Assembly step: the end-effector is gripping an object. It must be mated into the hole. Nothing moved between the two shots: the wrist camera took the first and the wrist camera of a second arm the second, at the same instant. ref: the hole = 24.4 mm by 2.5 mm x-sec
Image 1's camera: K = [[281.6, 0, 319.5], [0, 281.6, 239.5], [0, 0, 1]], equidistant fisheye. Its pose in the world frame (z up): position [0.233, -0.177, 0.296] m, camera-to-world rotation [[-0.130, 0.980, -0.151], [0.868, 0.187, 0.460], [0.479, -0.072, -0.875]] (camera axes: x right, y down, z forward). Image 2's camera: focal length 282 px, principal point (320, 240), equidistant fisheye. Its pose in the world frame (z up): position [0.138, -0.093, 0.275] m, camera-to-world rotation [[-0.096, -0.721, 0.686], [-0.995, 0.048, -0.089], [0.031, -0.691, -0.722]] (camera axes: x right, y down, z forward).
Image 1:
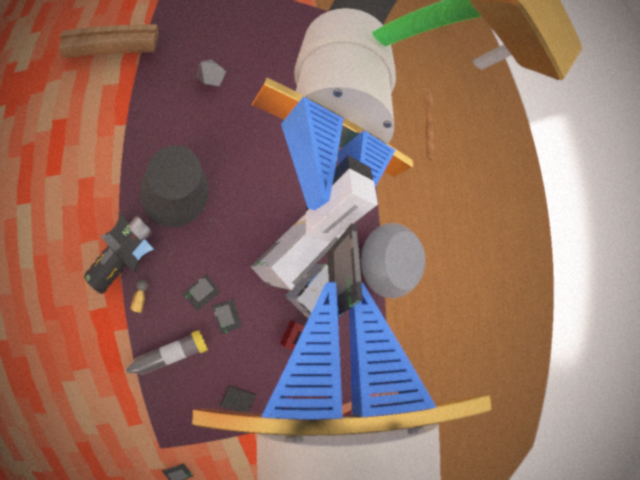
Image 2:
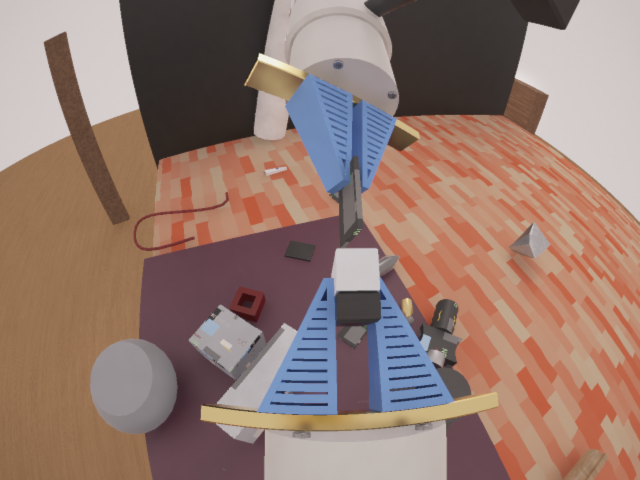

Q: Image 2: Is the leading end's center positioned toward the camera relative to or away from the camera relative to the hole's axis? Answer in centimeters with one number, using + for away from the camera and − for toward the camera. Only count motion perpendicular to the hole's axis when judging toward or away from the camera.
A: 0.0
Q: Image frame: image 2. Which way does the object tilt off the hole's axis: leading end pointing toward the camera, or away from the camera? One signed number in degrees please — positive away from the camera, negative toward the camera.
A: 0
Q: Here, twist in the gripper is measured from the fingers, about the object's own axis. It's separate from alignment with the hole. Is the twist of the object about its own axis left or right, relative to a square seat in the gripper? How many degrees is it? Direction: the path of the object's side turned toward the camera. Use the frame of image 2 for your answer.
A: left, 20°
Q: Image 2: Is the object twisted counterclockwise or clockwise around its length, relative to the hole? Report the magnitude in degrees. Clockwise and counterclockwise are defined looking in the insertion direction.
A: counterclockwise, 12°
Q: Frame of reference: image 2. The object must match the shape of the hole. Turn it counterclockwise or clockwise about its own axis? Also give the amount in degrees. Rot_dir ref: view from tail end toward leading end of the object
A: clockwise, 12°
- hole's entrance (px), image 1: (339, 220)
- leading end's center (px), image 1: (340, 238)
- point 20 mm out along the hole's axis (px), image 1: (341, 260)
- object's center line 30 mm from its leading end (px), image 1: (344, 305)
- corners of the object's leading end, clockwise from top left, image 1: (351, 222), (355, 223), (331, 252), (327, 251)
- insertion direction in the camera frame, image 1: [-0.01, -0.85, 0.53]
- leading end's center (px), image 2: (350, 239)
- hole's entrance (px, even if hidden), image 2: (351, 262)
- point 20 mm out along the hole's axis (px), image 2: (349, 215)
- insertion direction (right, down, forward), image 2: [0.00, 0.94, -0.33]
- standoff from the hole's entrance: 0.9 cm
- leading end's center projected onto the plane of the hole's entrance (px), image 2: (351, 262)
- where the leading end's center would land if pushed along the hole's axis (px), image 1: (339, 220)
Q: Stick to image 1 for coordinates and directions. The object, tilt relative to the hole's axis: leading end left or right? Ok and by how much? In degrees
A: 0°
